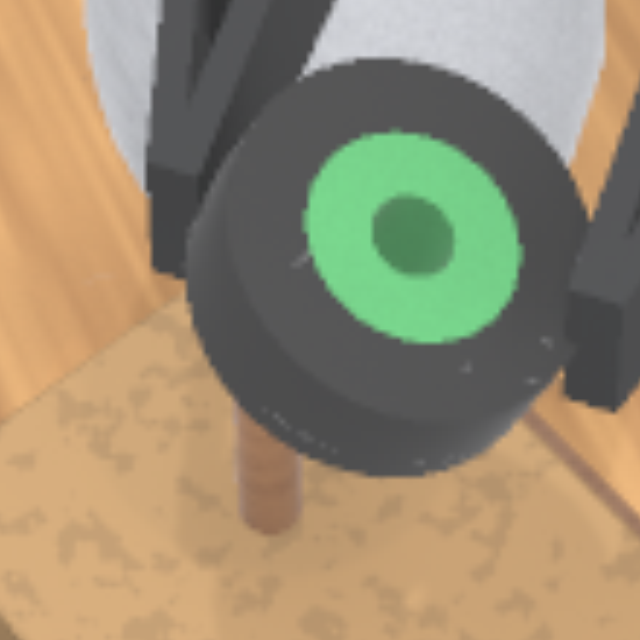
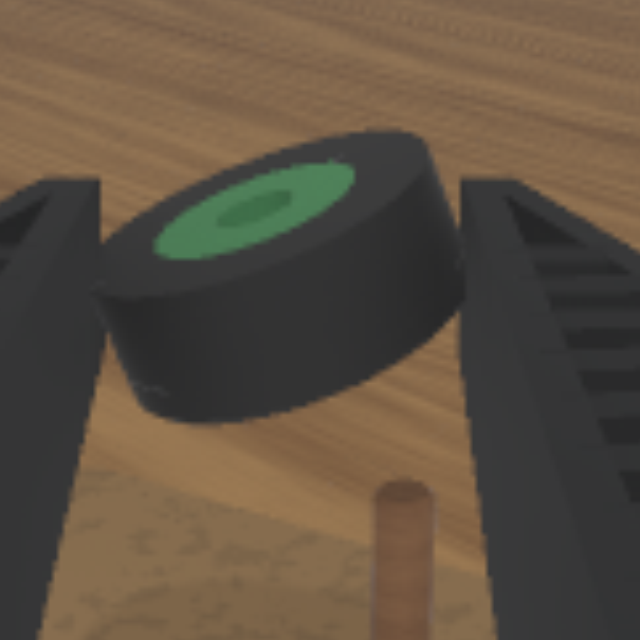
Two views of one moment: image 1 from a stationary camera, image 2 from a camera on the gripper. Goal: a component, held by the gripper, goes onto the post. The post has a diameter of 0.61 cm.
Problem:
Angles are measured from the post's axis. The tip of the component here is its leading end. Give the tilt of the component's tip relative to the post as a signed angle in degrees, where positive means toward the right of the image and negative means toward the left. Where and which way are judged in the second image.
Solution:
+20°
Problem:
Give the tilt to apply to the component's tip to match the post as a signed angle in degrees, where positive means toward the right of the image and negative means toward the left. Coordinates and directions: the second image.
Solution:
-20°
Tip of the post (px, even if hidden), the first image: [265, 372]
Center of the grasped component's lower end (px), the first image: [364, 298]
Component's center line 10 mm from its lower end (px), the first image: [401, 251]
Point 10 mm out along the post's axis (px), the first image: [263, 313]
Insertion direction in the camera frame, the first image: [0.04, 0.70, 0.71]
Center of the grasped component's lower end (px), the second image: [304, 334]
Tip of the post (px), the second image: [404, 490]
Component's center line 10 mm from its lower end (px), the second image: [266, 239]
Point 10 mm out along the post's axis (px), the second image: [405, 398]
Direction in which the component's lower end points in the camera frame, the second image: [0.34, 0.93, 0.15]
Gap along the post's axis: 16.8 mm
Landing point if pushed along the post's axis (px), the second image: [305, 493]
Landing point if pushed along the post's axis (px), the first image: [365, 399]
